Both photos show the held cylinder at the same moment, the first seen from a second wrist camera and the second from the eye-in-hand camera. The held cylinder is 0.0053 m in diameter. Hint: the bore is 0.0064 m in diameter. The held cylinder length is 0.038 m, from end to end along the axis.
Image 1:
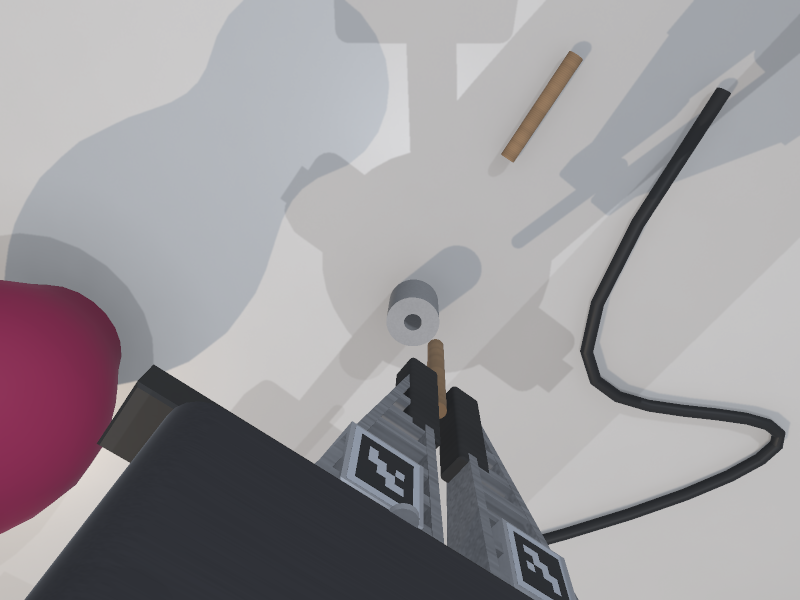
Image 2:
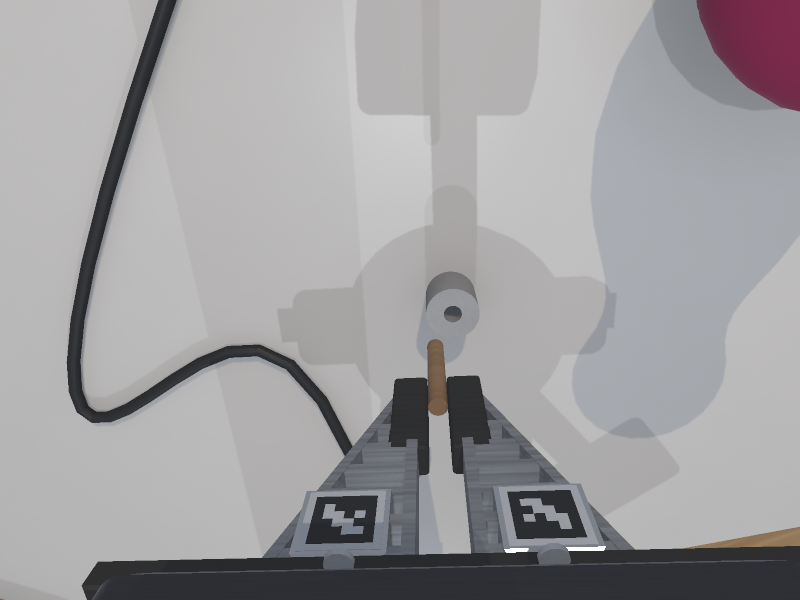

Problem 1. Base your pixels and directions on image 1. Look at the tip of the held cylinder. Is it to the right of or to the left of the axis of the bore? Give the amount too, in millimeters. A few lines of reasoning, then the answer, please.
Tip at [435, 346], bore at [412, 322]
Gap along the axis ≈ 17.7 mm
Pushed straight in, it lands at [434, 324]
Its miss has a component of 21.6 px right
Scale that way ≈ 2.78 px/mm
Offset = 21.6 / 2.78 = 7.8 mm
=> 7.8 mm right

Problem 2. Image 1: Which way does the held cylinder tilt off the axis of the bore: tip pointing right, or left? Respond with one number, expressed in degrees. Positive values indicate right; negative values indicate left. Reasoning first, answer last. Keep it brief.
Tip at [435, 346]
10 mm back along its center line: [435, 360]
If it were straight, that would be at [436, 360]
The difference has a component of 0.4 px left
At about 3.19 px/mm, that's 0.4 / 3.19 = 0.1 mm
Its back end leans asin(0.1 / 10) = 1° that way, so its tip points right
=> +1

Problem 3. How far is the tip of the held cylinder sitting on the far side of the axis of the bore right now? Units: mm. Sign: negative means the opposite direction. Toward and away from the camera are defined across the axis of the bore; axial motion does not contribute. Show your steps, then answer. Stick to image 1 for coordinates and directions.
Image 1: tip at [435, 346], bore at [412, 322]
Image 2: tip at [435, 346], bore at [452, 314]
Let g be the gap along the axis, d the offset away from image 1's camera, and s the offset to the right in image 1
s ≈ 7.8 mm
In image 1 it looks 7.6 mm out along the axis: 0.4 g + 0.92 d - 0.05 s = 7.6
In image 2 it looks 9.9 mm out along the axis: 0.39 g - 0.77 d + 0.5 s = 9.9
Solving: g = 17.5 mm, d = 1.1 mm
=> +1.1
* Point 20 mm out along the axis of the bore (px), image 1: [411, 346]
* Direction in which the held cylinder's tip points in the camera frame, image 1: [0.04, -0.39, 0.92]
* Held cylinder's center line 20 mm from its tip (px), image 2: [436, 374]
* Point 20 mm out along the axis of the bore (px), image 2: [455, 337]
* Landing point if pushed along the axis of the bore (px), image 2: [434, 325]

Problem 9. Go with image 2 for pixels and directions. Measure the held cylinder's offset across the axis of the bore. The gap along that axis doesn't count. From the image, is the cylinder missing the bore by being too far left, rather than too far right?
Yes

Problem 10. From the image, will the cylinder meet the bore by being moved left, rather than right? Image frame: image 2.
No
